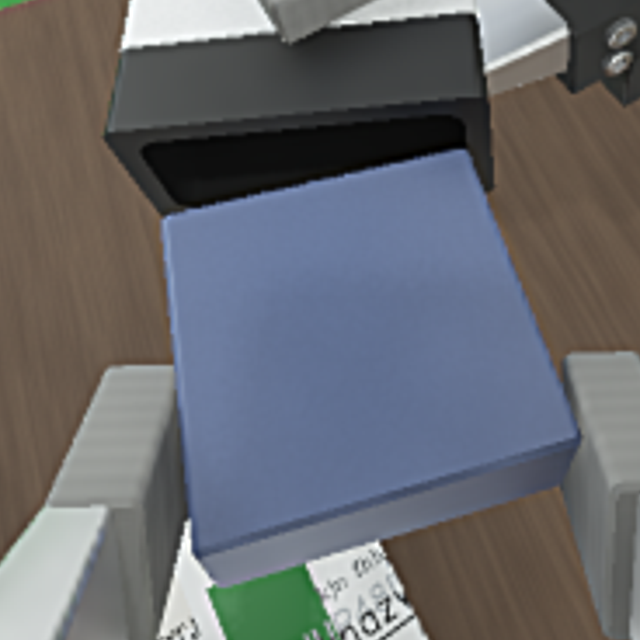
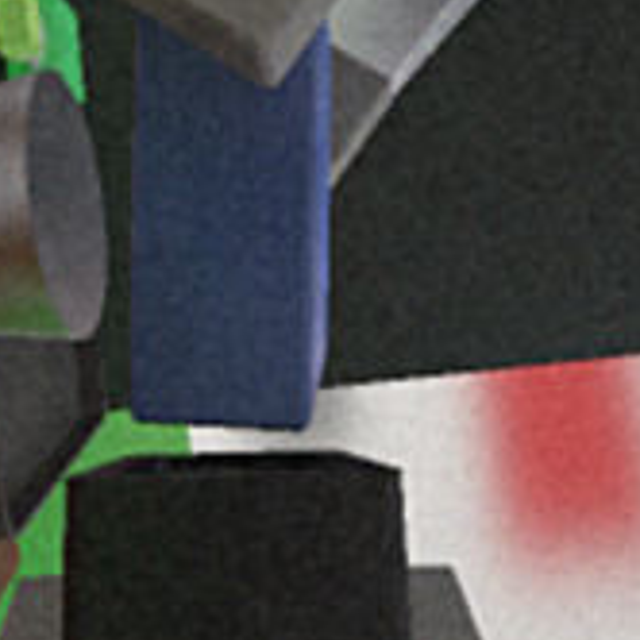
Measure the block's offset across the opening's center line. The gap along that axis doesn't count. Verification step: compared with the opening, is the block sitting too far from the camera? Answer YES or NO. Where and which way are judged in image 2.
NO

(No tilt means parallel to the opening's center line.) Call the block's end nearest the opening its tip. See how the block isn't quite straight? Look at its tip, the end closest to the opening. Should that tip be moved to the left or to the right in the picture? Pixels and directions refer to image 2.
Right

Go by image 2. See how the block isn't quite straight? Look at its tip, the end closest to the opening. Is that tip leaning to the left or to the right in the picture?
Left

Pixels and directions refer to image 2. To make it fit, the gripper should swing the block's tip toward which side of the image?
Right

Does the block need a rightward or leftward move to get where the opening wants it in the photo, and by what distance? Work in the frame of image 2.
Leftward, 1 mm

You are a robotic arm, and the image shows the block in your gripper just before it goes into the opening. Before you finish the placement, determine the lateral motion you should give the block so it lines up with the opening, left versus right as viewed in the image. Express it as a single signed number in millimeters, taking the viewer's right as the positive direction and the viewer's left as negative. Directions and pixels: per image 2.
-1 mm

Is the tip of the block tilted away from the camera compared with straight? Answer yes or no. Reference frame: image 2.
yes
